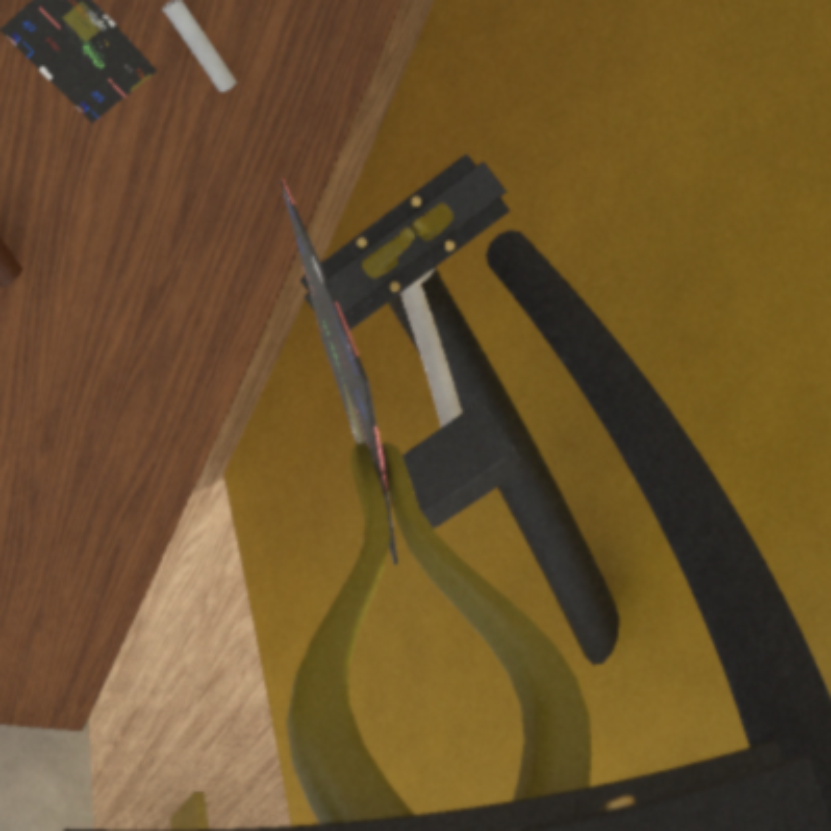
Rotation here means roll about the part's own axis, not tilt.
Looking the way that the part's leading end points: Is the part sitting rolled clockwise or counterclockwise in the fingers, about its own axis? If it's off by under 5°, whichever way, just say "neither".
counterclockwise

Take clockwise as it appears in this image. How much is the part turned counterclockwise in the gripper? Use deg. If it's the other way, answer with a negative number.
19

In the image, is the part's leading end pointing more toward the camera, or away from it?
away

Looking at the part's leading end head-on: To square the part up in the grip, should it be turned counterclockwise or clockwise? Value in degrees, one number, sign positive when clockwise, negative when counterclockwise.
-19
